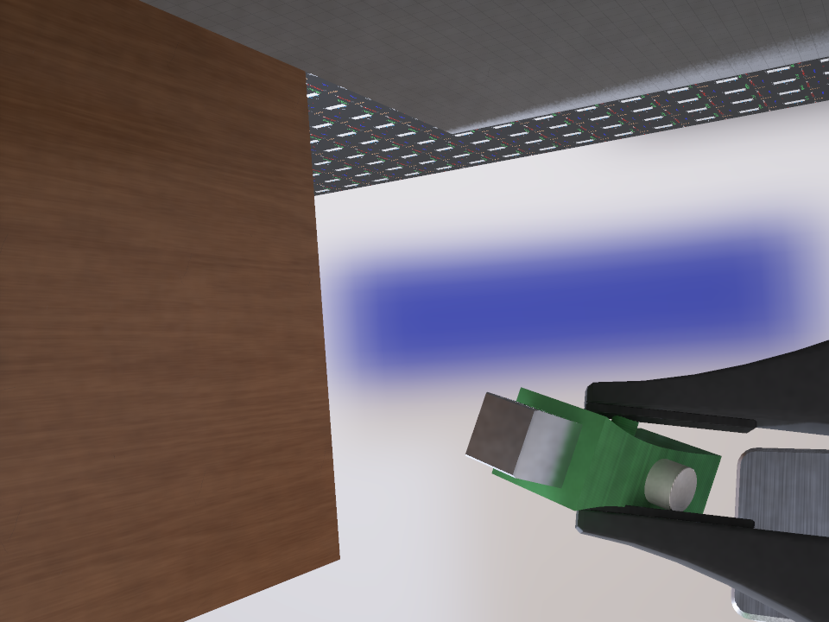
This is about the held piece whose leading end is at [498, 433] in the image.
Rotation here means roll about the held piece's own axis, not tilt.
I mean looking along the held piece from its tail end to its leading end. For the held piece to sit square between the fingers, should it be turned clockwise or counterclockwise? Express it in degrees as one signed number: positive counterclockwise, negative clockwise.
-18
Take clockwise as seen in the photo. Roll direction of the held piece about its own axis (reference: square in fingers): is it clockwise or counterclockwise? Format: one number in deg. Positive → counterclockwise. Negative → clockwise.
-18
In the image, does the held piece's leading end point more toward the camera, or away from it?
toward
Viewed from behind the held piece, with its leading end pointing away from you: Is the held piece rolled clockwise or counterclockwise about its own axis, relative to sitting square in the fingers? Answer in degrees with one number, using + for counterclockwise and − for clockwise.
18
